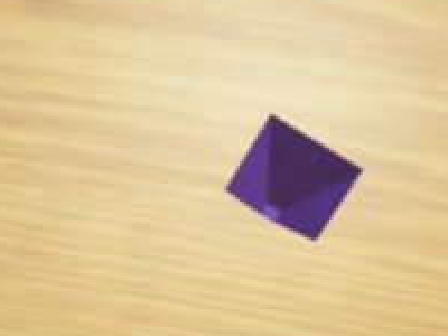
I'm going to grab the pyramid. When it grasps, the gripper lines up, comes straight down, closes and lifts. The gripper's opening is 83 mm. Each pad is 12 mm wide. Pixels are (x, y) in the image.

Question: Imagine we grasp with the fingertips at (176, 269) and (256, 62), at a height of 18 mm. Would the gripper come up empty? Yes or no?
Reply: Yes
